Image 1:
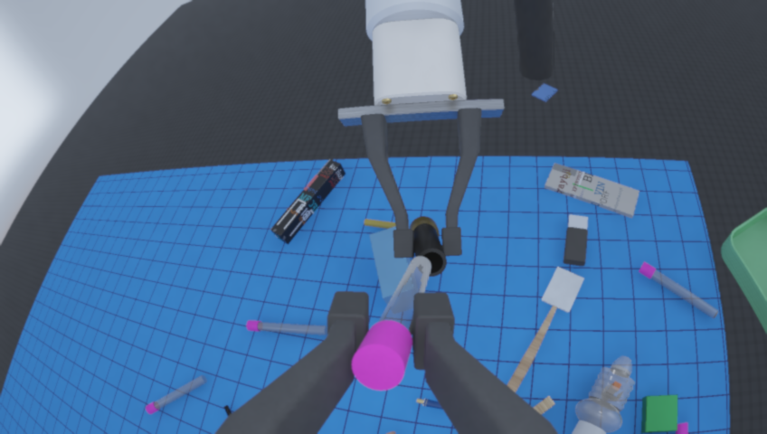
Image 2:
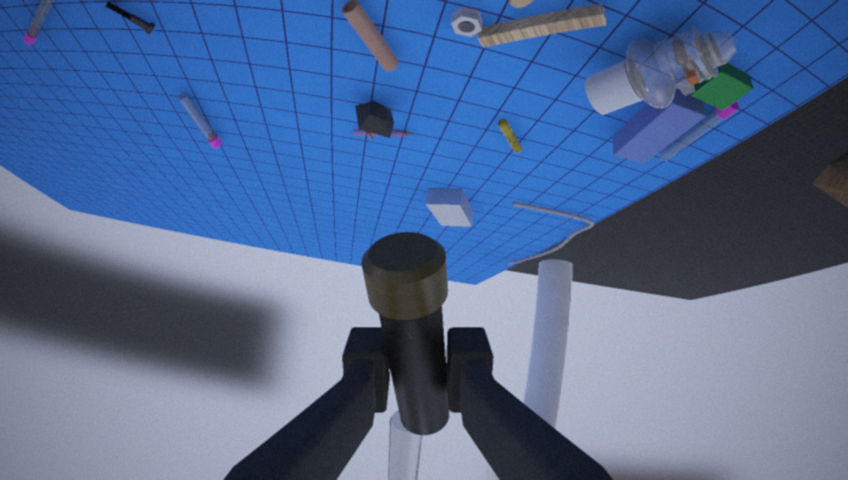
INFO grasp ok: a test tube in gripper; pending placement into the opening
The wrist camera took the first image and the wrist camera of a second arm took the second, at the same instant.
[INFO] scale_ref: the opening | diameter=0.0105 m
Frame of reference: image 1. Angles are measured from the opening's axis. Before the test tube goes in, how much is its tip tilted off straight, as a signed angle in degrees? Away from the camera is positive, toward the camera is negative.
+9°
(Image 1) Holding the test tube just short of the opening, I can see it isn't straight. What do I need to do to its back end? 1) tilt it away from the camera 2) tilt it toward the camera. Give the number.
1
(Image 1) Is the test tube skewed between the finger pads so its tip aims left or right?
Right
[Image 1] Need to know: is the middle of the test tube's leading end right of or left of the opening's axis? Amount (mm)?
Left, 5.3 mm
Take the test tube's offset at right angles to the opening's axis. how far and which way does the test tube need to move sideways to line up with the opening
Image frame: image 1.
5.3 mm right
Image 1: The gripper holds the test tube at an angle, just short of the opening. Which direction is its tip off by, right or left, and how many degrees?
Right, 7 degrees
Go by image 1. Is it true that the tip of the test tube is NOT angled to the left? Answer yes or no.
yes
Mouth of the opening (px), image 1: (431, 262)
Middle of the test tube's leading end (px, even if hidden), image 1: (420, 266)
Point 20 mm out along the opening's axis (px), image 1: (436, 279)
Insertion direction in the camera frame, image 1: [0.03, -0.24, 0.97]
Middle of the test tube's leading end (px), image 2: (406, 419)
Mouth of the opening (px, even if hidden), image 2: (424, 414)
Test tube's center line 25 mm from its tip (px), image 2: (403, 468)
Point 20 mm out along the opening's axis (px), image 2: (429, 449)
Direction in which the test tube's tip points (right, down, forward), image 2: [0.07, -0.90, -0.43]
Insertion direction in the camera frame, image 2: [-0.08, -0.83, -0.55]
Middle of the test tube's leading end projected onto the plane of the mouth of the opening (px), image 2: (405, 414)
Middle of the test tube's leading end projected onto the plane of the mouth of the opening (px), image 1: (420, 264)
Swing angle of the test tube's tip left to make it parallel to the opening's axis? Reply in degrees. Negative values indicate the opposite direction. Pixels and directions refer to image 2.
10
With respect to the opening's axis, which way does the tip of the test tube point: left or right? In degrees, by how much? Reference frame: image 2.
Right, 10°
